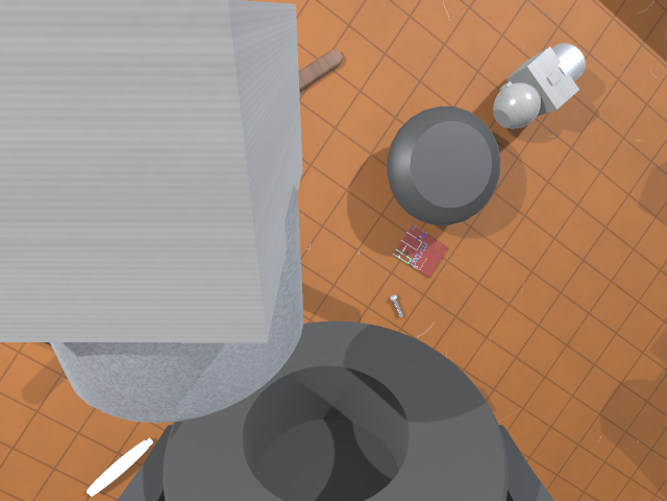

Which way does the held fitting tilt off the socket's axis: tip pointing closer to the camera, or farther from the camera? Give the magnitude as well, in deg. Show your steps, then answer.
Tip at (195, 331)
30 mm back along its center line: (139, 95)
If it were straight, that would be at (146, 91)
The difference has a component of 4.7 px closer to the camera
At about 2.32 px/mm, that's 4.7 / 2.32 = 2.0 mm
Its back end leans asin(2.0 / 30) = 4° that way, so its tip points farther from the camera
Answer: Farther, 4°

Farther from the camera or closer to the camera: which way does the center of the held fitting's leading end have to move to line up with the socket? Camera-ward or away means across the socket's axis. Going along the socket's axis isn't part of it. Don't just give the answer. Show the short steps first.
Tip at (195, 331), socket at (326, 424)
Gap along the axis ≈ 26.1 mm
Pushed straight in, it lands at (220, 458)
Its miss has a component of 13.8 px closer to the camera
Scale that way ≈ 5.04 px/mm
Offset = 13.8 / 5.04 = 2.7 mm
Answer: Farther

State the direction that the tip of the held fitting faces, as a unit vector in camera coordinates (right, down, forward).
[0.00, 0.86, 0.52]

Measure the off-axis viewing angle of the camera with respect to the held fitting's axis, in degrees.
50°

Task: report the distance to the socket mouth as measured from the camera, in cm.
7.8 cm

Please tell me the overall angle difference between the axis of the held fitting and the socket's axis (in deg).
4°
